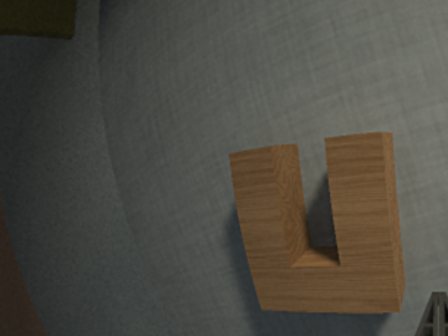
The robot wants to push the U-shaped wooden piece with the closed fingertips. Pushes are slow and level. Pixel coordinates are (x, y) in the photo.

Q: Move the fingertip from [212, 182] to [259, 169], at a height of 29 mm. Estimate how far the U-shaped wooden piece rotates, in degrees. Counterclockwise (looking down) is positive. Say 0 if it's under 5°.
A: -12
